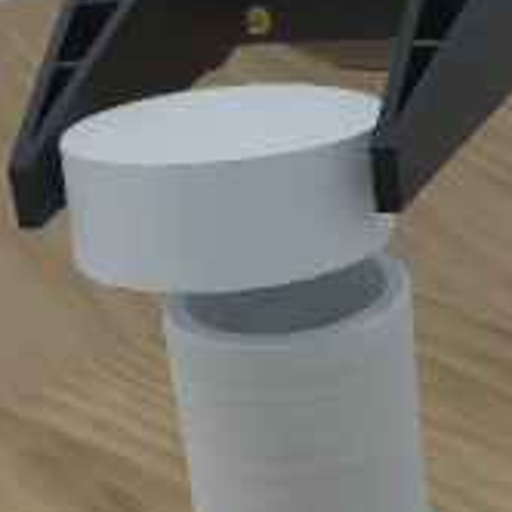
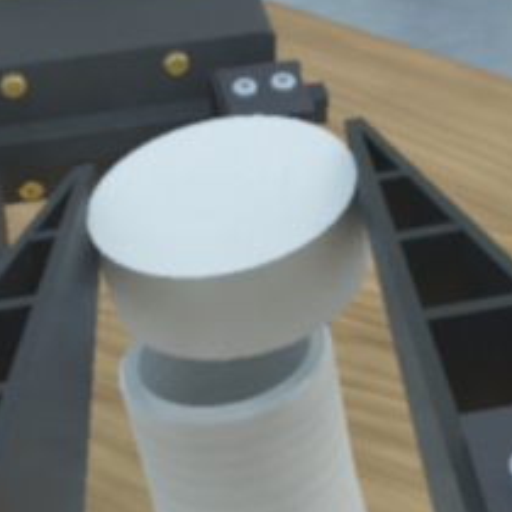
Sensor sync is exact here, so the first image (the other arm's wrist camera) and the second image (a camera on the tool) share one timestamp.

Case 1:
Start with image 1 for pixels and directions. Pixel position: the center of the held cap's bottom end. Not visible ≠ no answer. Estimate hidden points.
(233, 238)

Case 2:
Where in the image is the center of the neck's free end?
(285, 287)

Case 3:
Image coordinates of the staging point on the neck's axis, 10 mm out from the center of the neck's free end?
(276, 206)

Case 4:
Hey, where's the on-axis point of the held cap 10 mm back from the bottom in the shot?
(226, 150)

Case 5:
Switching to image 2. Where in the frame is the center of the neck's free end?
(223, 350)

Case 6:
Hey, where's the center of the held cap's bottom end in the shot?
(240, 271)

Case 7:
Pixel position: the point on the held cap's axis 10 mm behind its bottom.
(226, 211)

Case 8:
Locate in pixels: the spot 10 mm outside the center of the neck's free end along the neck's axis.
(209, 287)

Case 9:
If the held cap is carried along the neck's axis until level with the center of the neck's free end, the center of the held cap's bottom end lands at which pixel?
(251, 324)

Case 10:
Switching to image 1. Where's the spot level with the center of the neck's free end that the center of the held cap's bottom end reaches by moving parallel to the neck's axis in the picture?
(242, 307)

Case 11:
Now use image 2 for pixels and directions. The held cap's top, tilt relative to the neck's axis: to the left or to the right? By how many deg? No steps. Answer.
1 deg left

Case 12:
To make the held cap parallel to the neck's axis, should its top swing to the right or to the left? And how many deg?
1 deg right

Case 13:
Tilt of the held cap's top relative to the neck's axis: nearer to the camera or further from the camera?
nearer

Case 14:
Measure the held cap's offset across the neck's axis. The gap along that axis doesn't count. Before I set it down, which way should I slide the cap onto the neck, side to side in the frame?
Left

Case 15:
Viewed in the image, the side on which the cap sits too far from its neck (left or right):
Right

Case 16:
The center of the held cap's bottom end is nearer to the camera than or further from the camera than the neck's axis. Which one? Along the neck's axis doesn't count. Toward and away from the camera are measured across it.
further

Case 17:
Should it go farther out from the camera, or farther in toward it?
Farther in toward the camera, 5 mm.

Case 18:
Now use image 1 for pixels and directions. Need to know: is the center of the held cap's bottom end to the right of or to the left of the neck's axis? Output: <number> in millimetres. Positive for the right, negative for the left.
-5

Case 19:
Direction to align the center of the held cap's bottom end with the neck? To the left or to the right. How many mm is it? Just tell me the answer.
5 mm right
